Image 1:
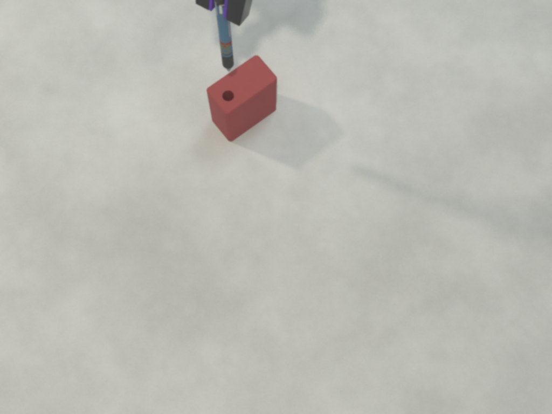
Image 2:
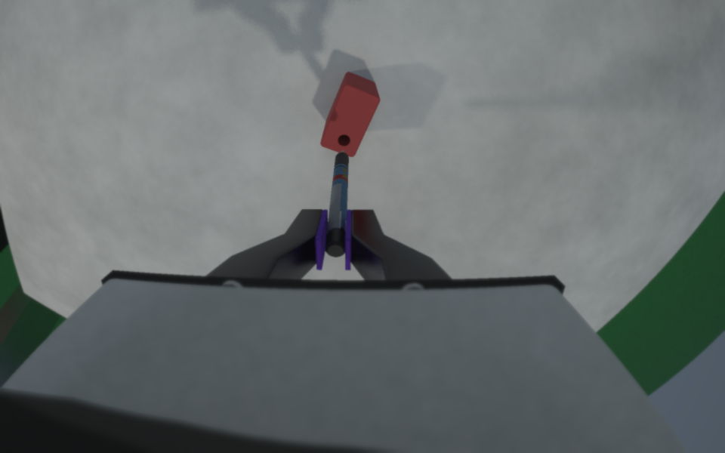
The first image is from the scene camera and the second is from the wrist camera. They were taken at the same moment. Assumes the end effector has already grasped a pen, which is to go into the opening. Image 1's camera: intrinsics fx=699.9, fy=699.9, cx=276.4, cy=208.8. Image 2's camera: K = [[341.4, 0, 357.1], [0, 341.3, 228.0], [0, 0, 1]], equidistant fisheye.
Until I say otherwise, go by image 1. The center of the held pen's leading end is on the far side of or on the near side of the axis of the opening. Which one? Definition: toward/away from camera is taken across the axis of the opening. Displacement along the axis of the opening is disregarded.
Far side
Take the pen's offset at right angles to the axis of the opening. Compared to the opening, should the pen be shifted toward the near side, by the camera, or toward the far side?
Toward the near side, 3.2 mm.
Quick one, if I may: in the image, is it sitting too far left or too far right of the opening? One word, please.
right
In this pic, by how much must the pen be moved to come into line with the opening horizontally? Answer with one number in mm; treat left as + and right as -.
+2.3 mm
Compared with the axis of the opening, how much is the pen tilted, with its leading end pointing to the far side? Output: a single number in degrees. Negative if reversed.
0
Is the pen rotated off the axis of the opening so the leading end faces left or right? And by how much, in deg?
0°
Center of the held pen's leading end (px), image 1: [228, 71]
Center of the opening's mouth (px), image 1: [228, 95]
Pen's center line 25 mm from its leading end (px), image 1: [226, 51]
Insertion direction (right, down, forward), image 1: [-0.01, 0.29, 0.96]
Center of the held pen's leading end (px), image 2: [342, 151]
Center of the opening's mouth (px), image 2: [344, 140]
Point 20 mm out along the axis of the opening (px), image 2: [343, 152]
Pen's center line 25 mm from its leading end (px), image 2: [341, 170]
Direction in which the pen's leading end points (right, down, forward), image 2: [-0.01, -0.58, 0.81]
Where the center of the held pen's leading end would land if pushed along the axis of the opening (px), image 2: [343, 134]
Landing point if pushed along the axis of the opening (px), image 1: [231, 91]
